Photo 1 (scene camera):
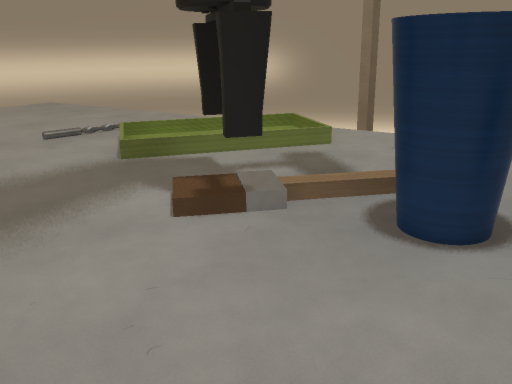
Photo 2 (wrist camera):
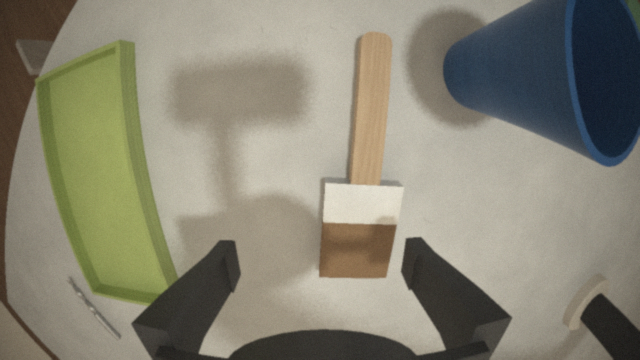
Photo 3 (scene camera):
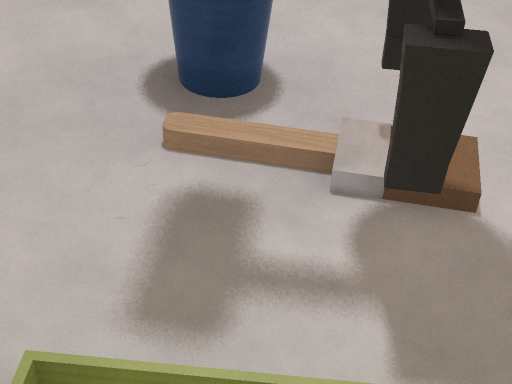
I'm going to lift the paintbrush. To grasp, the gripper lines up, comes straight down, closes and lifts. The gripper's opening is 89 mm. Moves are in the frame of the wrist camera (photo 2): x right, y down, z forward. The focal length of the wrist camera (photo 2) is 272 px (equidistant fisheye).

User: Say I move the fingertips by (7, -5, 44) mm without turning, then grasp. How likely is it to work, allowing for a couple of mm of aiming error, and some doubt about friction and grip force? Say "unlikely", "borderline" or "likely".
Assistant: borderline
